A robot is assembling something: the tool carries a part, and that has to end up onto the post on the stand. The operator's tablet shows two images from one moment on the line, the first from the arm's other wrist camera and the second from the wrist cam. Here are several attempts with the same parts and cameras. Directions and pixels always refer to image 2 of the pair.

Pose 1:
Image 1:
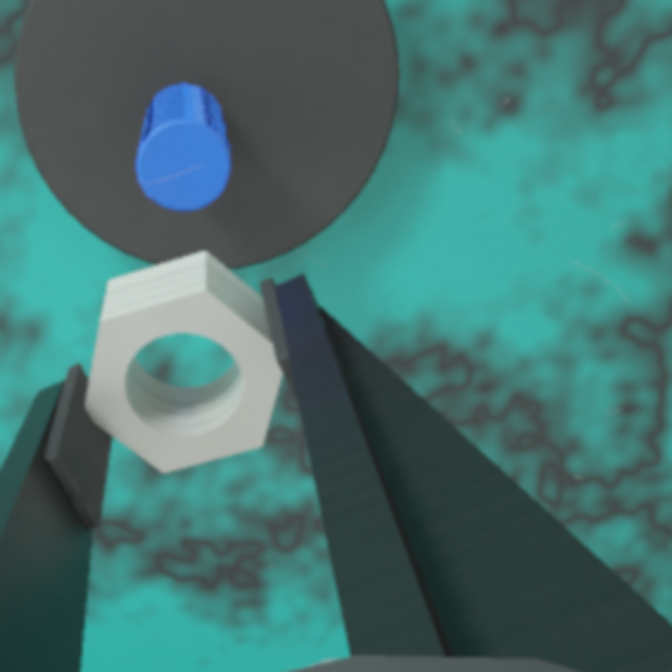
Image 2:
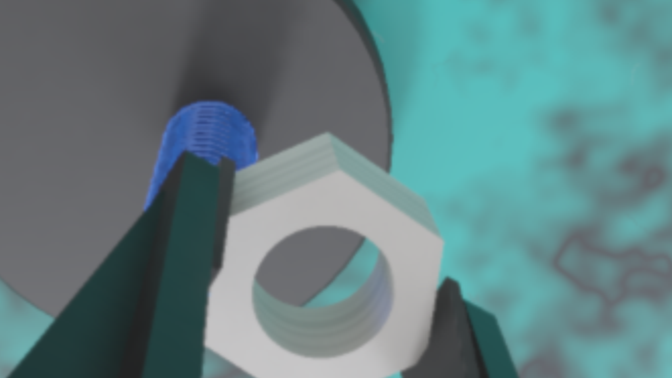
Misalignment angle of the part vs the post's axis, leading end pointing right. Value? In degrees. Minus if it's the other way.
-5

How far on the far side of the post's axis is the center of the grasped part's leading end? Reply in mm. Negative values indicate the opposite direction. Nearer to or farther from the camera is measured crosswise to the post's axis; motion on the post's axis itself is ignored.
-14

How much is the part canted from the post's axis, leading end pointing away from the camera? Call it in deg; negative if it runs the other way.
3
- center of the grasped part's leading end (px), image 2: (312, 246)
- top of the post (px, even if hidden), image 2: (191, 248)

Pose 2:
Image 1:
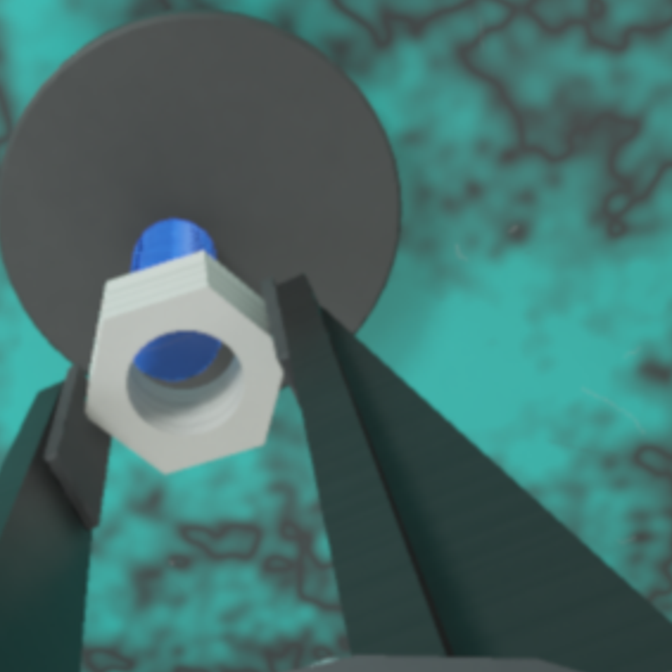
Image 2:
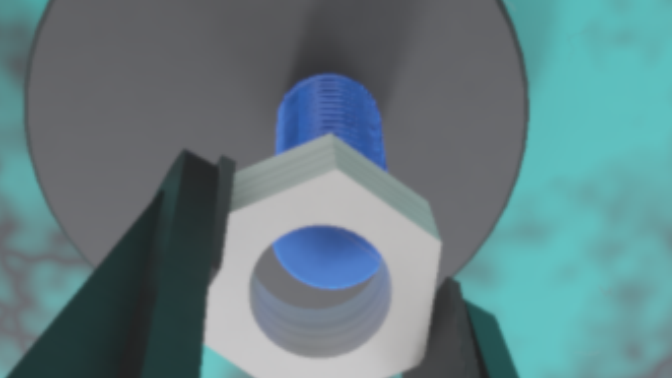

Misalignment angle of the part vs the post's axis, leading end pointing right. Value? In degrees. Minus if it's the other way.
-2

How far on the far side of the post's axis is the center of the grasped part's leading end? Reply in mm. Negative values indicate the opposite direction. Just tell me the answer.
-1

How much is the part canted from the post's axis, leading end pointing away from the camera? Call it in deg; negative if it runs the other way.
3
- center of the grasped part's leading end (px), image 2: (315, 247)
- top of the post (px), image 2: (332, 234)

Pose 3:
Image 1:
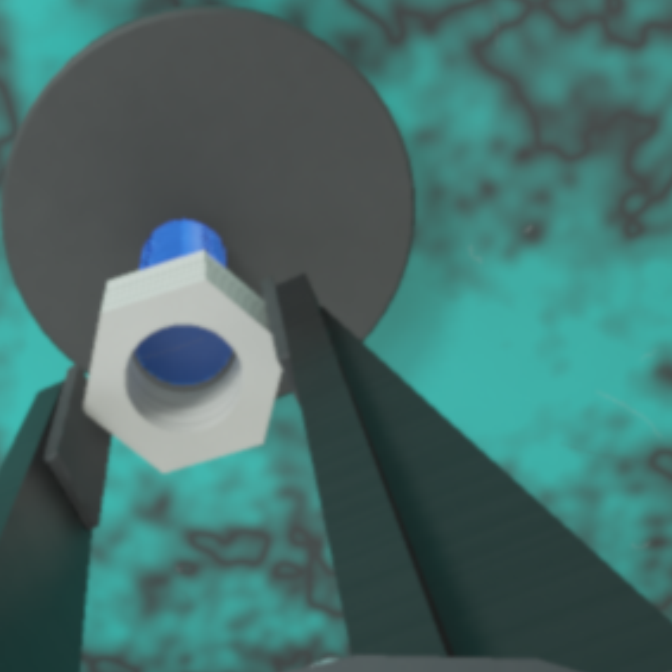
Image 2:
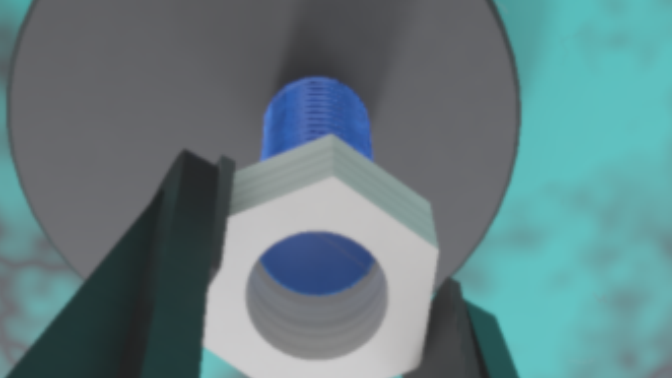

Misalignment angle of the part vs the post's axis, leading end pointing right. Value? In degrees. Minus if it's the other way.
0

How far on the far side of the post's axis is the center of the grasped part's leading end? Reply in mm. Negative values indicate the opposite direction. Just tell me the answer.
0

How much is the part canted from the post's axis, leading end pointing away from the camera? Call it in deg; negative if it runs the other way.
0
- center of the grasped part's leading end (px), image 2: (316, 245)
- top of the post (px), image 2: (317, 241)

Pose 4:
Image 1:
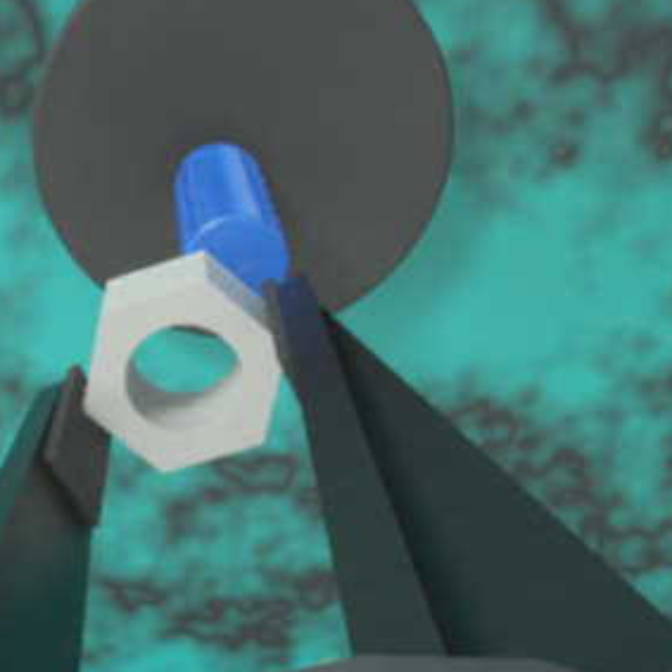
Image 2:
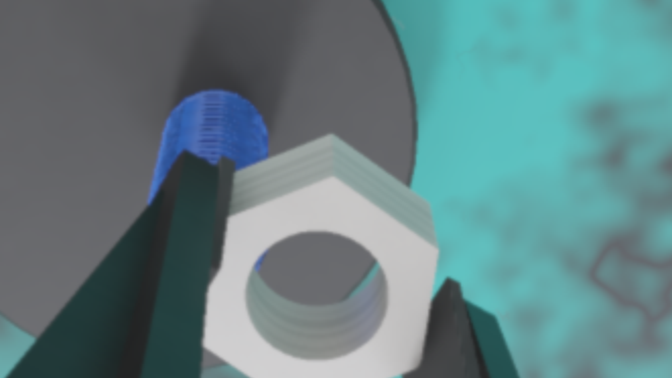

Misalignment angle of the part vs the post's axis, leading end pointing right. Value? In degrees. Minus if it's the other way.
2

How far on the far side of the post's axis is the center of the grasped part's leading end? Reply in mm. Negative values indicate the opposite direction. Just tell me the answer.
0

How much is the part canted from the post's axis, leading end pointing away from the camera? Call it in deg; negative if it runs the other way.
-4
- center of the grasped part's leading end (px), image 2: (316, 245)
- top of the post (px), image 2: (206, 236)

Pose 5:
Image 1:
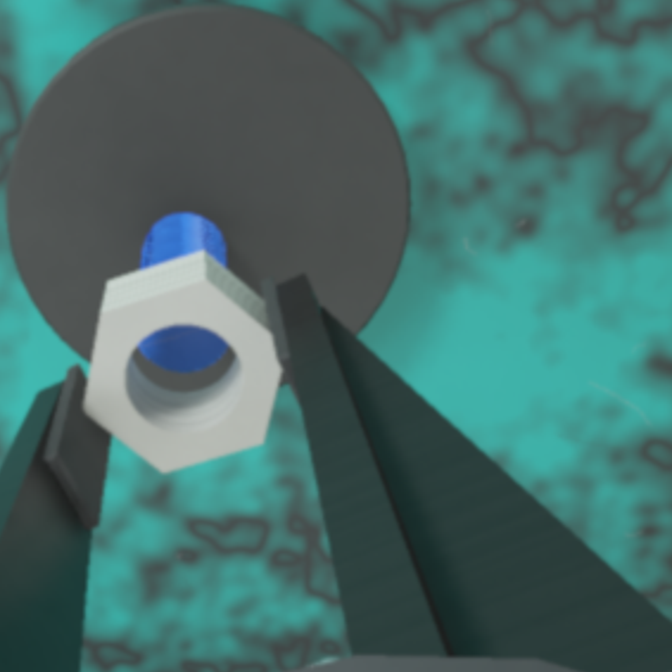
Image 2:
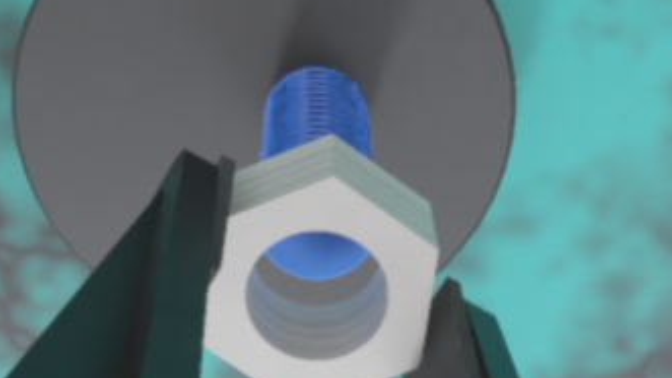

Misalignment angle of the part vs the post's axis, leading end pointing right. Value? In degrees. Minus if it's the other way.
0

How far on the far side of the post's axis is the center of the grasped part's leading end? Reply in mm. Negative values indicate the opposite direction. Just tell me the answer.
0

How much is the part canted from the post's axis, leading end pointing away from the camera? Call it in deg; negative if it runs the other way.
0
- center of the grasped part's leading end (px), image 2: (316, 245)
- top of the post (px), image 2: (317, 225)
